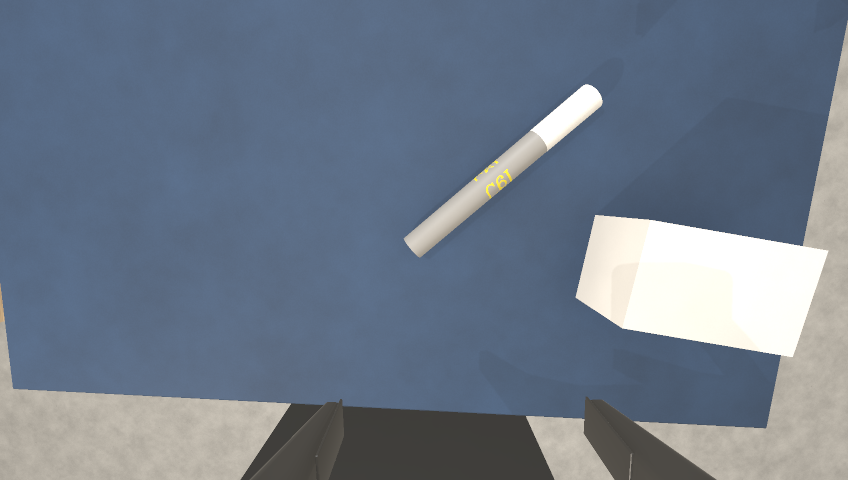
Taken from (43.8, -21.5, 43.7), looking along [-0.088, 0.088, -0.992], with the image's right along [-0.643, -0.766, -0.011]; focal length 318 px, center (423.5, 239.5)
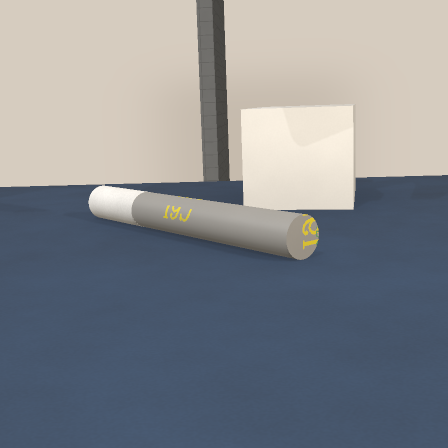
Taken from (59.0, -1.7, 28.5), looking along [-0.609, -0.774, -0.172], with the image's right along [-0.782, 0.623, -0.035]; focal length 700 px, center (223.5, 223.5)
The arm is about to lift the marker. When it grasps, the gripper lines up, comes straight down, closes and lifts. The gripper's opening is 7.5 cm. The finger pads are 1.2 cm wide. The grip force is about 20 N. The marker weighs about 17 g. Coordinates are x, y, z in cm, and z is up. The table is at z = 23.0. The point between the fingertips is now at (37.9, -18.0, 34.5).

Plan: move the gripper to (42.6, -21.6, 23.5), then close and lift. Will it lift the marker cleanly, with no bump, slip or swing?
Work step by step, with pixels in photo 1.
Open fingertips: (381, 213) and (499, 211)
Their height above the table: 0.5 cm
Way in: clear.
The fingers overlap it by 1.1 cm from their tips.
Width at the pads: 4.3 cm
Once gripped, the pads press on it head-on.
Weight: about 17 g
Center of mass: (499, 174), 3.6 cm horizontally from the middle of where it's gripped
The pads can hold that.
Answer: Yes

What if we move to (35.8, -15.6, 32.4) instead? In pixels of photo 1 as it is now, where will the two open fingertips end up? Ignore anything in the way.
(345, 456) and (538, 454)

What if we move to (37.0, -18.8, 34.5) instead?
(380, 423) and (621, 421)

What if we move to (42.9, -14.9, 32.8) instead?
(200, 338) and (407, 336)

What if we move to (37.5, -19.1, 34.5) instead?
(378, 407) and (622, 404)

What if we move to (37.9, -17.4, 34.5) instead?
(327, 429) and (566, 427)
